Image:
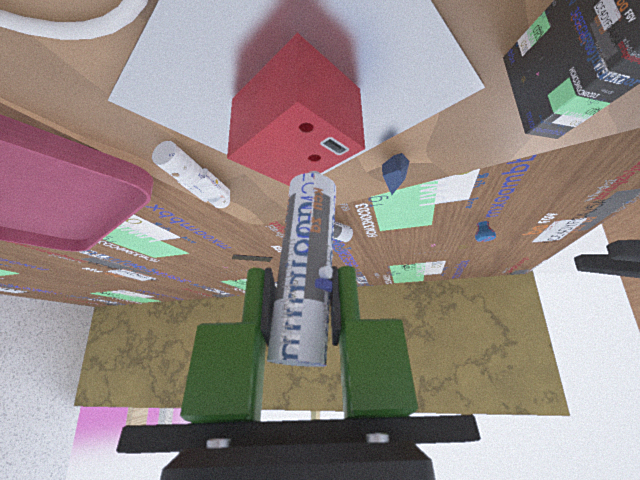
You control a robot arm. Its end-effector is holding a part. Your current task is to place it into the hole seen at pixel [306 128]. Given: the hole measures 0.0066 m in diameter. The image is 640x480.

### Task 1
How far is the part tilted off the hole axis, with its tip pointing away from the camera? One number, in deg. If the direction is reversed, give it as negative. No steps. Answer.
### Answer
6
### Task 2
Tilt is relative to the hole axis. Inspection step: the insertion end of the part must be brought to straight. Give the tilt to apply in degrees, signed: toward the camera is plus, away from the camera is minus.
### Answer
6°
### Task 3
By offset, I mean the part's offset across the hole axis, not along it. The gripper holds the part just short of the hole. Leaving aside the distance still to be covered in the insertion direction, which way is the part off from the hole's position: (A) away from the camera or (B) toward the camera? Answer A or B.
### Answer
B
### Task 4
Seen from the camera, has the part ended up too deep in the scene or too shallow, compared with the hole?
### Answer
Too shallow
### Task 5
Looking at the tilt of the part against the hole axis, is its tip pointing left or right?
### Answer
right
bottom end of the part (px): (314,175)
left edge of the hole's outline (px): (298,128)
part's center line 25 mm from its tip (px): (309,230)
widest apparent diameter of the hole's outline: 15 px
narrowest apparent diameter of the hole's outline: 10 px
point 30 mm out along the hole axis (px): (307,187)
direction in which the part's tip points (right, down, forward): [0.07, -0.90, 0.44]
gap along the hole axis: 28.3 mm
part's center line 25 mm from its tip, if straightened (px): (315,233)
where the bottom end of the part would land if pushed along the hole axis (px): (312,118)
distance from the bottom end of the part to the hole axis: 6.9 mm
